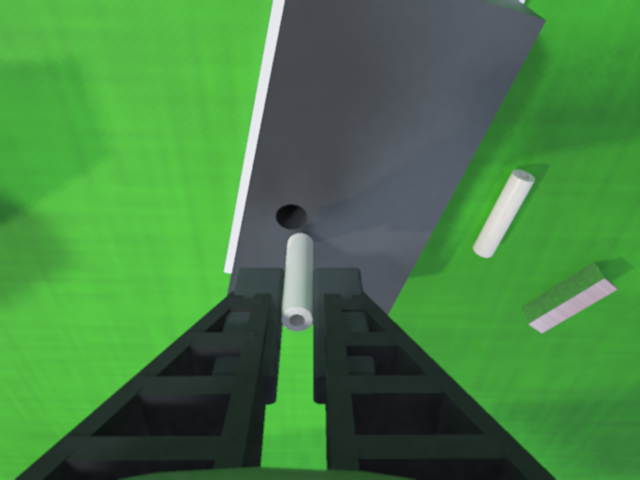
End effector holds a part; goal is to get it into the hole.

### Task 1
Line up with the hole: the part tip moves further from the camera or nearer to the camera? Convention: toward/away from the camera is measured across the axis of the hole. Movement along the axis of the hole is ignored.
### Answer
Nearer
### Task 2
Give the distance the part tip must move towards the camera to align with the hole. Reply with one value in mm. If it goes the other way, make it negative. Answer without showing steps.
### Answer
5.7
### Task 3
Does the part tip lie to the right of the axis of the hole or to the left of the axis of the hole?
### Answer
Right
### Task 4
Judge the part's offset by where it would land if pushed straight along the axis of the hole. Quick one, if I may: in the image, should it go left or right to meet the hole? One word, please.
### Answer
left
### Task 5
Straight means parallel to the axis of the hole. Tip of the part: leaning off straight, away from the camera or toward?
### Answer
Away
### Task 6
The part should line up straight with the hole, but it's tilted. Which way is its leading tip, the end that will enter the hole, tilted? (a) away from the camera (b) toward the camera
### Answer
a
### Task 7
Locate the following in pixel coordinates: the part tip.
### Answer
(300,244)
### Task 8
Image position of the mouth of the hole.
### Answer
(291,217)
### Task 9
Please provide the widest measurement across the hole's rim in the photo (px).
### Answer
32
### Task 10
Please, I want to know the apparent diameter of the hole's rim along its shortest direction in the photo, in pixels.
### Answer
25
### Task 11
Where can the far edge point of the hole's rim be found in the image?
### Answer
(291,229)
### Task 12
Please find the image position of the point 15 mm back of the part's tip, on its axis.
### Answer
(298,280)
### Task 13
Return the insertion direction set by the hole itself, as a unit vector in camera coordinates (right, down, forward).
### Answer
[-0.01, -0.64, 0.77]
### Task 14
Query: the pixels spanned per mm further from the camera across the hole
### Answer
3.3
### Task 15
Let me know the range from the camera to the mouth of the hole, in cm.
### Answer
11.4 cm
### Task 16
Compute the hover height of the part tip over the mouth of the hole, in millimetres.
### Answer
3.3
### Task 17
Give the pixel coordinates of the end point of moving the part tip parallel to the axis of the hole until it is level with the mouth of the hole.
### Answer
(300,235)
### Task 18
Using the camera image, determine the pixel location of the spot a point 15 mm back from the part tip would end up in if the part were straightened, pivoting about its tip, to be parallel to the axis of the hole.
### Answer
(298,288)
